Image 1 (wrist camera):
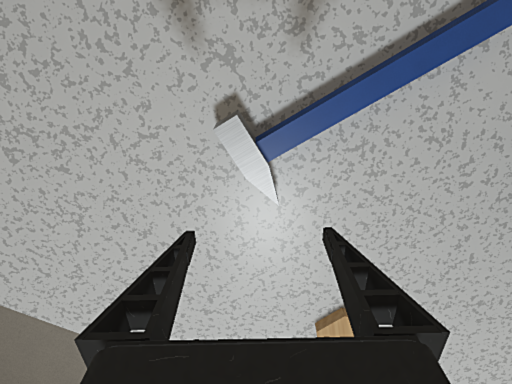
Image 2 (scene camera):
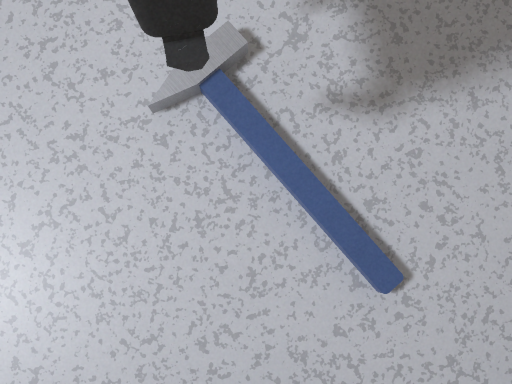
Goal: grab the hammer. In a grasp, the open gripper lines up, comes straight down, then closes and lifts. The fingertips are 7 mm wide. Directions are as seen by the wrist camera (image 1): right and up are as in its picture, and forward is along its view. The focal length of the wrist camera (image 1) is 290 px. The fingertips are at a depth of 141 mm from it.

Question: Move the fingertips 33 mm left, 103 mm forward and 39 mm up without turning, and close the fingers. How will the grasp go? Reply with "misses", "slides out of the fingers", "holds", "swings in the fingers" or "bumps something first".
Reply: bumps something first

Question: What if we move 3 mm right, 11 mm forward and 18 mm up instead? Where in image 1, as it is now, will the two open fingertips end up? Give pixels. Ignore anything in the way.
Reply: [205, 199] and [323, 196]

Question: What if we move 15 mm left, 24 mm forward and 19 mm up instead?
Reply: [178, 197] and [287, 195]
